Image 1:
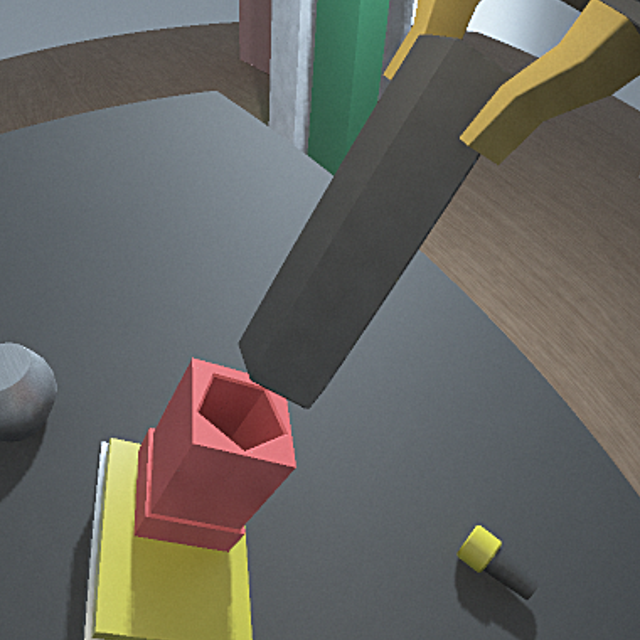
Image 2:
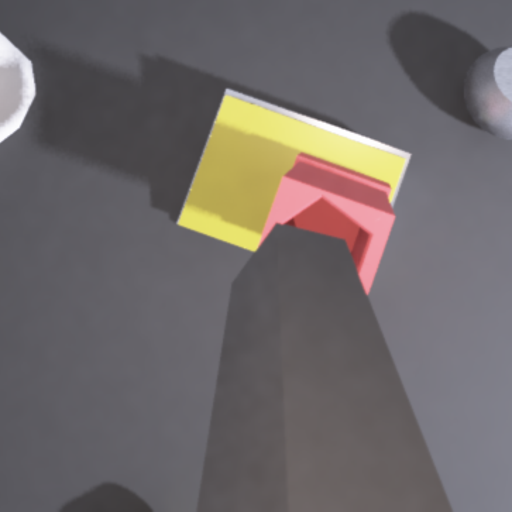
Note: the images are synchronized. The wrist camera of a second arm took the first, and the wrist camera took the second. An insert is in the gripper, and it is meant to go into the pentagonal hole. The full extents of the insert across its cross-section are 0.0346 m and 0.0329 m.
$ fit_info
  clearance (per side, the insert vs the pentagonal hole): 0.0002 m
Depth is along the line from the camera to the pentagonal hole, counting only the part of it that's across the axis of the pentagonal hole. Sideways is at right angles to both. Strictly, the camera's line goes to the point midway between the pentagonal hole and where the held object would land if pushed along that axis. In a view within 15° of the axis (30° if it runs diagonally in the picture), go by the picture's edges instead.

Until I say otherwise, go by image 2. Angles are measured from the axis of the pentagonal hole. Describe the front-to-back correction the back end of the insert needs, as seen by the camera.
Leaning toward the camera

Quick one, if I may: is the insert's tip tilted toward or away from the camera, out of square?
Toward

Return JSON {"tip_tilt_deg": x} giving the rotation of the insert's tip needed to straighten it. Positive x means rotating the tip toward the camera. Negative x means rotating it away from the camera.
{"tip_tilt_deg": -4}

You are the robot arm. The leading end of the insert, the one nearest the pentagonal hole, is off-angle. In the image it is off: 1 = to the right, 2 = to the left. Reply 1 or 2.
2

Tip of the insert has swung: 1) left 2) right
1

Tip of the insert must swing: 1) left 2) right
2

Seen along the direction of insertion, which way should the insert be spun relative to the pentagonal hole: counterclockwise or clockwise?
It should be spun clockwise.

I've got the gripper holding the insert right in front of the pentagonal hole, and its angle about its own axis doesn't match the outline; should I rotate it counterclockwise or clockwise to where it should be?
Rotate it 20° clockwise.

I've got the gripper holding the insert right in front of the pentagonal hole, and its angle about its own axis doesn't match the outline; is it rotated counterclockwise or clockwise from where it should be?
It's rotated 20° counterclockwise from where it should be.

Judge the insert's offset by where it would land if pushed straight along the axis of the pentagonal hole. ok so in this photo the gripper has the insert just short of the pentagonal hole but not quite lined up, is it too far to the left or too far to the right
too far to the left

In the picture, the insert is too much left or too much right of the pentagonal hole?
Too much left

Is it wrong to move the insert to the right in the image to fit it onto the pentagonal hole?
No
